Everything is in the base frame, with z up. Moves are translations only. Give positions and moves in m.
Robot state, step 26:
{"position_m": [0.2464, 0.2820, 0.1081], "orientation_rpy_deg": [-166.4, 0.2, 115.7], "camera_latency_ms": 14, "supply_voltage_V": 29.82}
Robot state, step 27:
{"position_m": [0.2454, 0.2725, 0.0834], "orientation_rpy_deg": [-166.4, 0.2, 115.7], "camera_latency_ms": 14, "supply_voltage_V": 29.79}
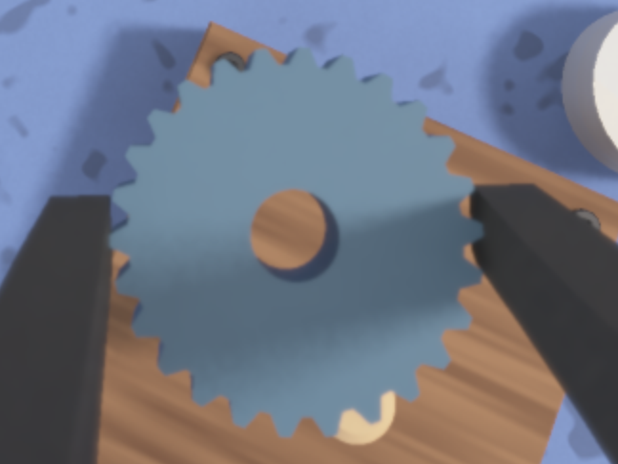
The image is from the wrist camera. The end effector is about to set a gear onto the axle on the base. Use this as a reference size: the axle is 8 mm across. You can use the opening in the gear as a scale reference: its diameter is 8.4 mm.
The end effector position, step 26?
[0.2464, 0.2820, 0.1081]

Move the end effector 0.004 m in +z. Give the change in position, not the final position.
[0.0000, 0.0000, 0.0040]
